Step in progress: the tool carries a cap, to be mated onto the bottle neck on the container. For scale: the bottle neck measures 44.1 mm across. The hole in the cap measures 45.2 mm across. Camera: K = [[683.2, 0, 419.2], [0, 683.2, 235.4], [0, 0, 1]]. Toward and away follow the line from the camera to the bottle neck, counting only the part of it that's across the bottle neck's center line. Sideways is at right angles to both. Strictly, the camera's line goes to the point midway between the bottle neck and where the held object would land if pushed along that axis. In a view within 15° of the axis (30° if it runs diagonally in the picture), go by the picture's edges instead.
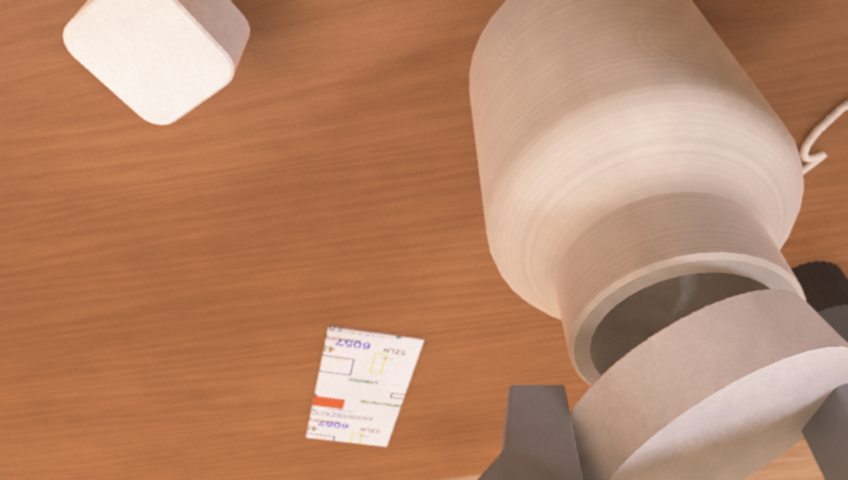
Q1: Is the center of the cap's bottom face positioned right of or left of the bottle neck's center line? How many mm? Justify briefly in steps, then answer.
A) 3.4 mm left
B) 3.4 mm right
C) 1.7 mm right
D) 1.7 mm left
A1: Leading end at [682, 386], bottle neck at [685, 339]
Gap along the axis ≈ 11.4 mm
Pushed straight on, it lands at [665, 337]
Its miss has a component of 18.4 px left
Scale that way ≈ 5.48 px/mm
Offset = 18.4 / 5.48 = 3.4 mm
Answer: A
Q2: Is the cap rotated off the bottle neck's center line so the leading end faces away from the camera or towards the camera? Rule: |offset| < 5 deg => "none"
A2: Towards
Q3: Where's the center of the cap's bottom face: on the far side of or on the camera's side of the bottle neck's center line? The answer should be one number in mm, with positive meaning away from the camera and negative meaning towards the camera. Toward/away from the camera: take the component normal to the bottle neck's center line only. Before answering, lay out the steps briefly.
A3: Leading end at [682, 386], bottle neck at [685, 339]
Gap along the axis ≈ 11.4 mm
Pushed straight on, it lands at [665, 337]
Its miss has a component of 8.0 px towards the camera
Scale that way ≈ 3.23 px/mm
Offset = 8.0 / 3.23 = 2.5 mm
Answer: -2.5
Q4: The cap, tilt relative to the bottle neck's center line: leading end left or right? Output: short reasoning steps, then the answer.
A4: Leading end at [682, 386]
10 mm back along its center line: [719, 434]
If it were straight, that would be at [700, 436]
The difference has a component of 18.4 px right
At about 6.26 px/mm, that's 18.4 / 6.26 = 2.9 mm
Its tail end leans asin(2.9 / 10) = 17° that way, so its leading end points left
Answer: Left
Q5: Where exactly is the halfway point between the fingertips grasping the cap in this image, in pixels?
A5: [687, 409]
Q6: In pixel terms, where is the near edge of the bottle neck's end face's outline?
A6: [660, 268]
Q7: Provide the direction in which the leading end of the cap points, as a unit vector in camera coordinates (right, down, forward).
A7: [-0.36, -0.66, 0.66]
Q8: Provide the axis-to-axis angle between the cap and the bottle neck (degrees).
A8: 21 deg
